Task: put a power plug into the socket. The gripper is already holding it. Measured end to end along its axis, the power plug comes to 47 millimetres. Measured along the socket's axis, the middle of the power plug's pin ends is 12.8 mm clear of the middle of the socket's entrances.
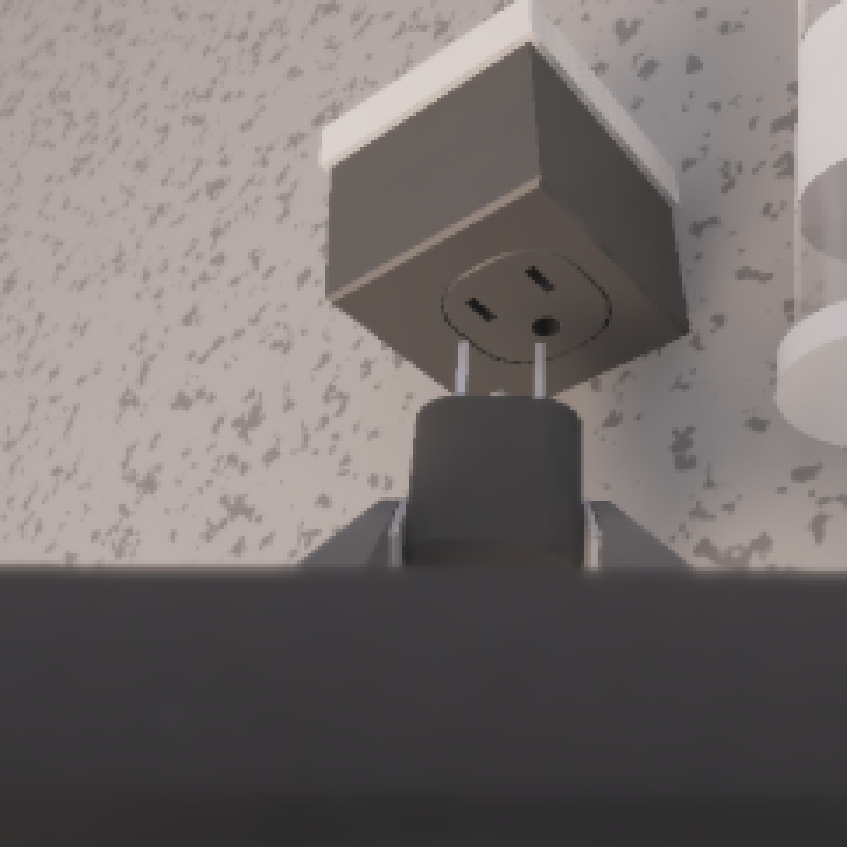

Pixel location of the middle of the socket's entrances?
(527, 310)

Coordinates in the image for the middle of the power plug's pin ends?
(501, 374)

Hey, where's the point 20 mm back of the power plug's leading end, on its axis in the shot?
(497, 462)

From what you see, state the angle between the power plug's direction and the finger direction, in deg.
39

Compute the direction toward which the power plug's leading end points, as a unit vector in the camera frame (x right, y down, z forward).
[0.03, -0.78, 0.62]

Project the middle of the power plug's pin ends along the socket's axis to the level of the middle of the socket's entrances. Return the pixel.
(498, 317)

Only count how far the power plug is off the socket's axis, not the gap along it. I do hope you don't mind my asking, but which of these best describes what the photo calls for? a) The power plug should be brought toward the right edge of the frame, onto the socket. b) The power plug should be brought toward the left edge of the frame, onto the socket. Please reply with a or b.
a

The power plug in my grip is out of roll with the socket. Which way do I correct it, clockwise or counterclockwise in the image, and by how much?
Counterclockwise, by 37°.

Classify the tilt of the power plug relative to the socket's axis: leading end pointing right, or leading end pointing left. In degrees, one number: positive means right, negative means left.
+4

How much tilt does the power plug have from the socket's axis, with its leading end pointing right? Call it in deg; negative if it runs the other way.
+4

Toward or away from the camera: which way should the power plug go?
Toward the camera

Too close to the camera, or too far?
Too far.

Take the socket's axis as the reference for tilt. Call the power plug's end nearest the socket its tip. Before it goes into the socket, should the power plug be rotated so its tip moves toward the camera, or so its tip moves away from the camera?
It should be rotated so its tip moves toward the camera.

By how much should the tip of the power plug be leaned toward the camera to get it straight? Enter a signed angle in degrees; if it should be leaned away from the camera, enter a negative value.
7°
